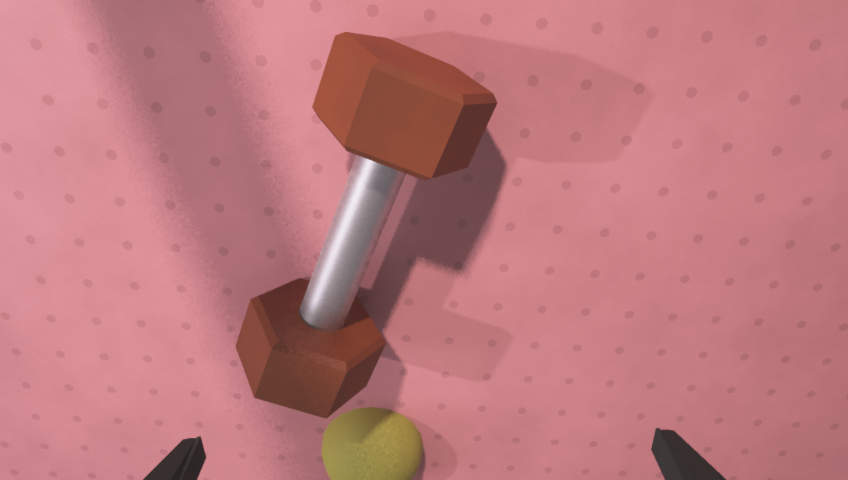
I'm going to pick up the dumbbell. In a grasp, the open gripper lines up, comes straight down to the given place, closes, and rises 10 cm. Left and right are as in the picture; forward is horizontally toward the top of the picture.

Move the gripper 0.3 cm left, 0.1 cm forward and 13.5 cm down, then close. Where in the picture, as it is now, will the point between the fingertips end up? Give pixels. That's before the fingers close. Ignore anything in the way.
(415, 180)

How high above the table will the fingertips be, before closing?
6.8 cm

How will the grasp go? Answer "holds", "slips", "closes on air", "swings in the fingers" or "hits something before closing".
closes on air

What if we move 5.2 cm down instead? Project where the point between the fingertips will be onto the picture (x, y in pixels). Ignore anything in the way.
(425, 295)

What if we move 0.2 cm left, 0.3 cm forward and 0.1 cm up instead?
(416, 438)

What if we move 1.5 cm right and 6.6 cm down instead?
(475, 268)

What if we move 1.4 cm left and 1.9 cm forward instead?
(346, 362)

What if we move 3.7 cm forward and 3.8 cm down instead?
(426, 187)

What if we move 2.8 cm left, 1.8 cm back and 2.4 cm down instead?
(311, 422)

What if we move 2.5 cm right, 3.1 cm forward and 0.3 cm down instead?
(572, 294)
